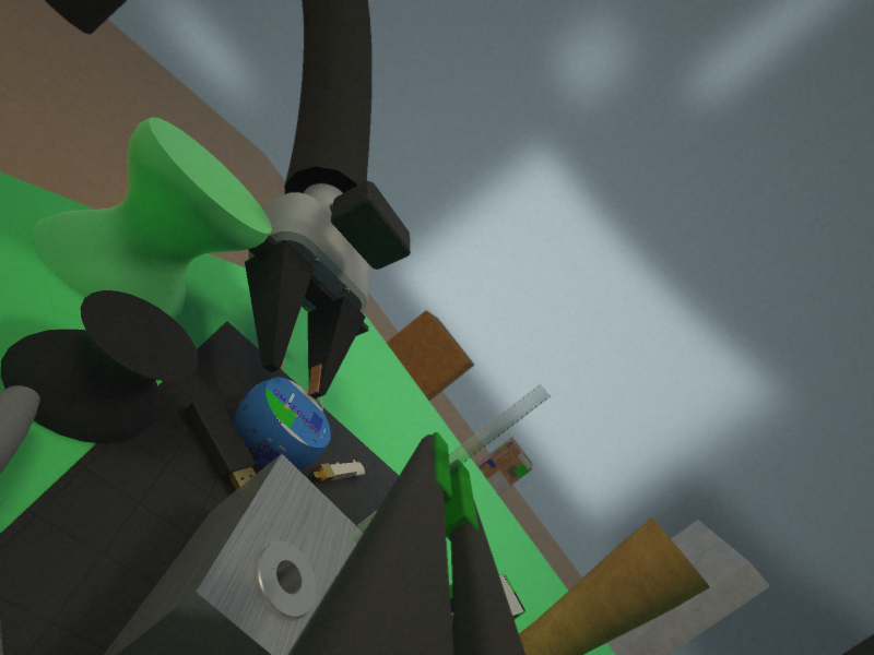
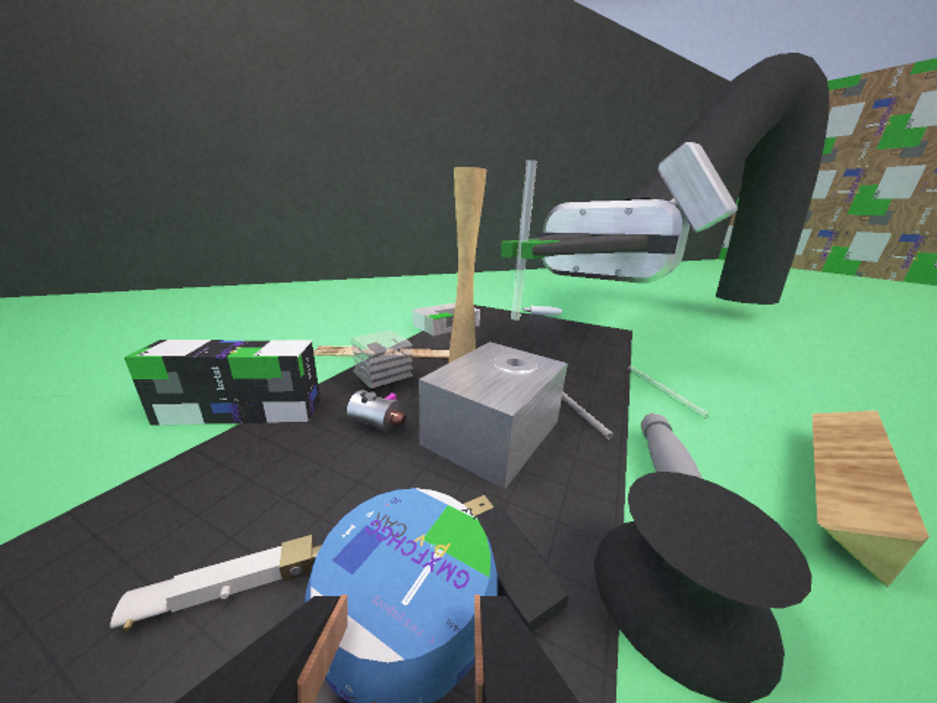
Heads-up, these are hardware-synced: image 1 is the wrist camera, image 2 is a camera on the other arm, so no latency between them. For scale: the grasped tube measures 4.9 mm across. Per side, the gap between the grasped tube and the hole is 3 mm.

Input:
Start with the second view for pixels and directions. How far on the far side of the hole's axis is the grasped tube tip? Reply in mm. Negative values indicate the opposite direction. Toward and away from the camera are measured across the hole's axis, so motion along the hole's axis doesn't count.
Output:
1
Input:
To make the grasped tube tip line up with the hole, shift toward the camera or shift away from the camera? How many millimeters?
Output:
1 mm toward
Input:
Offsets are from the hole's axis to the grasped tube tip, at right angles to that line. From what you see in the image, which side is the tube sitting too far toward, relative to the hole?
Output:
The left
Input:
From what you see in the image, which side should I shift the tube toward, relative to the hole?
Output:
The right
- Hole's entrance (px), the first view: (289, 576)
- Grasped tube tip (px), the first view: (355, 536)
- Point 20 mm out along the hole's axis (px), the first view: (335, 541)
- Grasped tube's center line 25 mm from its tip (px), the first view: (414, 490)
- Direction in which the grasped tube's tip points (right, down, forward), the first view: [-0.77, 0.63, 0.09]
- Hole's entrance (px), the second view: (515, 362)
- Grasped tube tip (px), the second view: (515, 318)
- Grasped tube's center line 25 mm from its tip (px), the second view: (520, 273)
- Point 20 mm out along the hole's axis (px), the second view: (519, 330)
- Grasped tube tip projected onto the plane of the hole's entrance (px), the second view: (510, 361)
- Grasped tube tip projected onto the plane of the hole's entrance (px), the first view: (295, 582)
